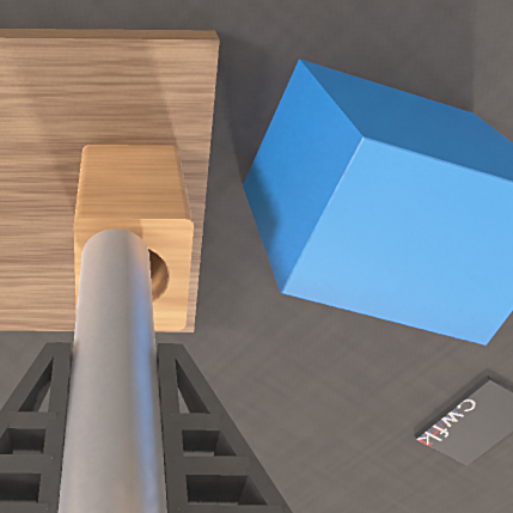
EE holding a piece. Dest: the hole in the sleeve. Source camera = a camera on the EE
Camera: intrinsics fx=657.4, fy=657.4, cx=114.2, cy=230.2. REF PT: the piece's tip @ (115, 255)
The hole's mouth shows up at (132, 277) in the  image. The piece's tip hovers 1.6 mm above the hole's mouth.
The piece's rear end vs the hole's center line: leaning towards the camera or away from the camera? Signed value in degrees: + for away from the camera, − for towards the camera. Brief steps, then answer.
If it were straight, the piece would be seen about 33° from end-on
It's seen about 33° from end-on
Its rear end leans 33 - 33 = 0°
Answer: 0
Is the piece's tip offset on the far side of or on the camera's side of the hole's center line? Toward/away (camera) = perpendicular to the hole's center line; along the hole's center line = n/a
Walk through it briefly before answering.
Tip at (115, 255), hole at (132, 277)
Gap along the axis ≈ 1.6 mm
Pushed straight in, it lands at (115, 251)
Its miss has a component of 25.9 px towards the camera
Scale that way ≈ 4.1 px/mm
Offset = 25.9 / 4.1 = 6.3 mm
Answer: camera's side
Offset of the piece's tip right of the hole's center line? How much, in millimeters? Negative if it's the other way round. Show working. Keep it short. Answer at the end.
Tip at (115, 255), hole at (132, 277)
Gap along the axis ≈ 1.6 mm
Pushed straight in, it lands at (115, 251)
Its miss has a component of 16.4 px left
Scale that way ≈ 4.92 px/mm
Offset = 16.4 / 4.92 = 3.3 mm
Answer: -3.3
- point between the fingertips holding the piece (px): (114, 350)
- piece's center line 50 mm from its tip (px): (113, 459)
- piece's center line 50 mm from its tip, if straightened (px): (113, 459)
